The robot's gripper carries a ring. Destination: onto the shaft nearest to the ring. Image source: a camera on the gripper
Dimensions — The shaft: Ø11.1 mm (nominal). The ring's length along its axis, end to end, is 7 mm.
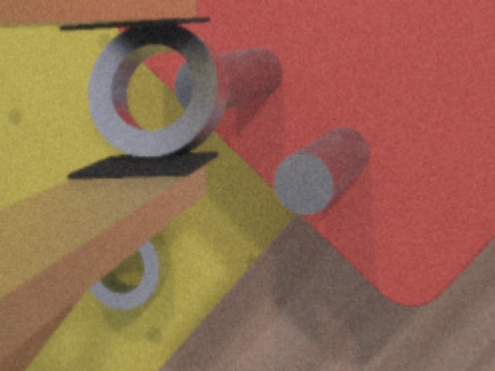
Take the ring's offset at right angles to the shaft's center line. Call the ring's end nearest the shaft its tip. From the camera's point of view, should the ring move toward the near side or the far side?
Toward the near side.
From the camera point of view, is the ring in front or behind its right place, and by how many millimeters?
Behind, 2 mm
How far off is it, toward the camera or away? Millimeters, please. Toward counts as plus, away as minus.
-2 mm
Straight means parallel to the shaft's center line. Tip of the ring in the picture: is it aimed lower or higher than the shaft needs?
lower
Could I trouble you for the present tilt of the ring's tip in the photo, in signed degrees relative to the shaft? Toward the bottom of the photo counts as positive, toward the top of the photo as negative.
+12.2°
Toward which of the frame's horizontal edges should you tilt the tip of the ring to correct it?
Toward the top edge
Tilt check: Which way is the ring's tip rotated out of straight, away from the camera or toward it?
The tip is rotated 8.1° away from the camera.
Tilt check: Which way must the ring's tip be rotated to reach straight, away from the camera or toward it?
The tip must be rotated 8.1° toward the camera.
